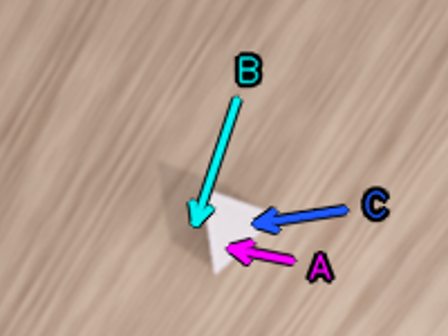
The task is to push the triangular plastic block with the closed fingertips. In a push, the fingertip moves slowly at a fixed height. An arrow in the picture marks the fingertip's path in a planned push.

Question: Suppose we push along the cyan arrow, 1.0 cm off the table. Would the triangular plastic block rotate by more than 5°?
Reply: Yes.
